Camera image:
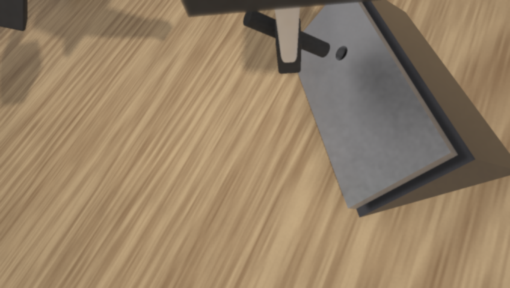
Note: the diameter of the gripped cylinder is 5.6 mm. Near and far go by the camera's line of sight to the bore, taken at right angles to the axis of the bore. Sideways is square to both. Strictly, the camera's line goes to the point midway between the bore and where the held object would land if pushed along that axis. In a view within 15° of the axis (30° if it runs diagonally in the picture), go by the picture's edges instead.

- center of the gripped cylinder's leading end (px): [324, 50]
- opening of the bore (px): [341, 53]
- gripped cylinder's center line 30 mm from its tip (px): [255, 20]
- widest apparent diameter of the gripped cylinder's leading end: 16 px
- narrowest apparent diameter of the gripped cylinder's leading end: 9 px
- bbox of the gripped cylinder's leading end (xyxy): [319, 42, 330, 57]
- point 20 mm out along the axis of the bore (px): [304, 34]
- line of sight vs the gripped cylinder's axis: 53 deg
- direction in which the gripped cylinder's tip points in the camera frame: [0.85, 0.17, 0.50]
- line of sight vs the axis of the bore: 47 deg
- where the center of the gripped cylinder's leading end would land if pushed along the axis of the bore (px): [344, 59]

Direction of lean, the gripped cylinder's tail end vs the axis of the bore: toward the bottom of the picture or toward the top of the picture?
down

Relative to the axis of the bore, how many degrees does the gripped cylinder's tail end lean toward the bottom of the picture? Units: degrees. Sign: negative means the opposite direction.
2

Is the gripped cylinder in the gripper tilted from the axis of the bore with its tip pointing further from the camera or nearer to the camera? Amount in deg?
nearer, 3 deg

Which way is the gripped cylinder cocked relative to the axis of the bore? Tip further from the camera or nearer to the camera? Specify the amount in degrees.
nearer, 3 deg

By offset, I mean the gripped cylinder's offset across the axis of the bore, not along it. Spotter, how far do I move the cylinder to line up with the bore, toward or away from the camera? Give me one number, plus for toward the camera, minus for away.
-3.1 mm
